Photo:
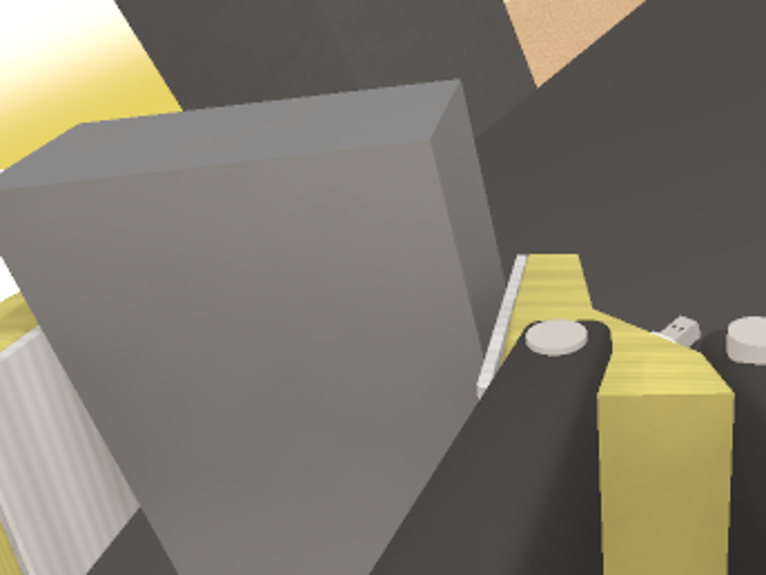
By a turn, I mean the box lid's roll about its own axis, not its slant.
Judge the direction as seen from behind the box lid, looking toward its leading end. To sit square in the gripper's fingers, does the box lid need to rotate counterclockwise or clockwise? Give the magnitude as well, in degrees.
Clockwise, 6°
